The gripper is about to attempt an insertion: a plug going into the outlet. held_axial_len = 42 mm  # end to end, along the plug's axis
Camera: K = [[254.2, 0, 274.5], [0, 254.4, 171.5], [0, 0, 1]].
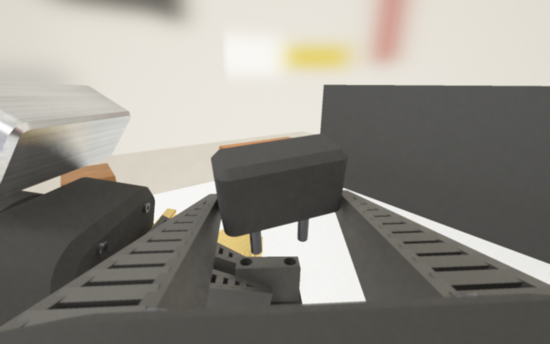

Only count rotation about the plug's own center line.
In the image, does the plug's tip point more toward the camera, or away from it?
away
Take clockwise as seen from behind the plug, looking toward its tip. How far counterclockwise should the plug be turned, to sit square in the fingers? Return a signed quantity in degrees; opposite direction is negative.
-15.9
